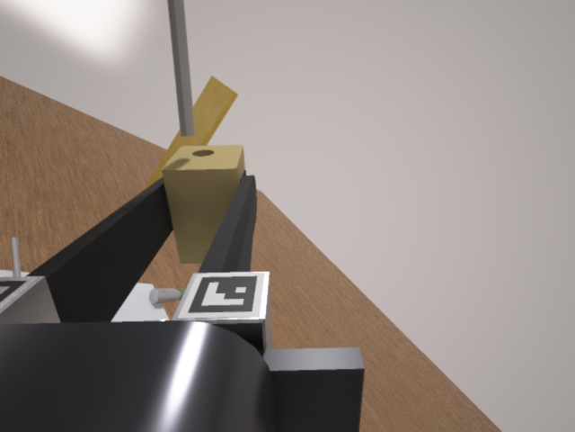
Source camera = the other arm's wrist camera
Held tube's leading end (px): [188, 135]
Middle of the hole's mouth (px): [203, 153]
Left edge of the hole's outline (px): [192, 154]
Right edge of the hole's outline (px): [214, 152]
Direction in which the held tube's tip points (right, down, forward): [0.00, 0.95, 0.30]
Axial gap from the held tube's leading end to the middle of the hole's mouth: 9.1 mm
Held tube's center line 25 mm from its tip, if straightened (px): [179, 77]
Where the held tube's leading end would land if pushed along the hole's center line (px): [190, 155]
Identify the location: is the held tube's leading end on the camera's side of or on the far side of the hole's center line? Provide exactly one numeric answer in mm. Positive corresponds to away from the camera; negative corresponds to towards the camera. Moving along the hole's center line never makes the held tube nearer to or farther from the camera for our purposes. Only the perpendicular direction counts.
-1.3
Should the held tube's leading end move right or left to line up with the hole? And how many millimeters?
5.7 mm right
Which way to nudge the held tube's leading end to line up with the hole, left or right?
Right
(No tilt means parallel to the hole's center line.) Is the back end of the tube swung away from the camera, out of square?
Yes
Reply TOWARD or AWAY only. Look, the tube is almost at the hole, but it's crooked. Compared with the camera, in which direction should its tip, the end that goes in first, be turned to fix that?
AWAY
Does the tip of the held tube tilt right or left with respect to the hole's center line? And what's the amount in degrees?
3.2° left
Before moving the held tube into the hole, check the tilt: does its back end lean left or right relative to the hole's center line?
Right
